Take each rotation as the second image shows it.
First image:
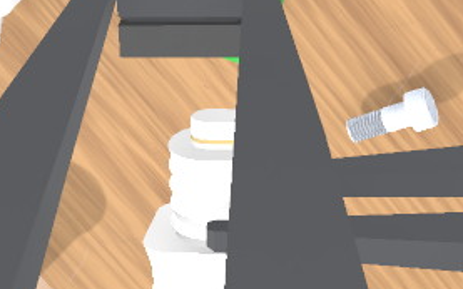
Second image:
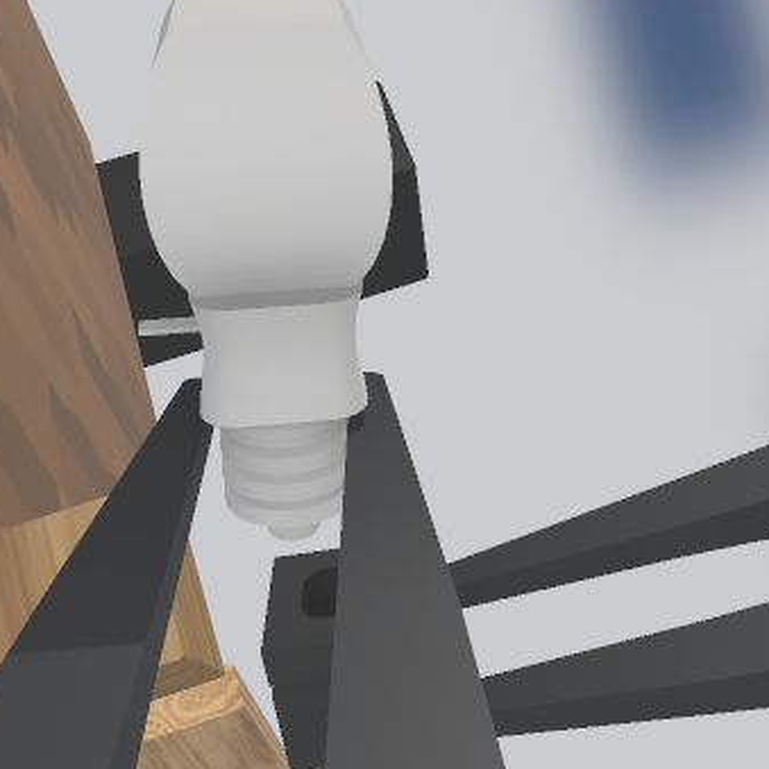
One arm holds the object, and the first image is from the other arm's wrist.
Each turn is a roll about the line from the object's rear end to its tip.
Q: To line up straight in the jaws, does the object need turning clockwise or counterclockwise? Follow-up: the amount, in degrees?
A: clockwise, 6°

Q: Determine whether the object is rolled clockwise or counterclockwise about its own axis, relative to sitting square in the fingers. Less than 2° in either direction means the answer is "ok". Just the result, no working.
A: counterclockwise
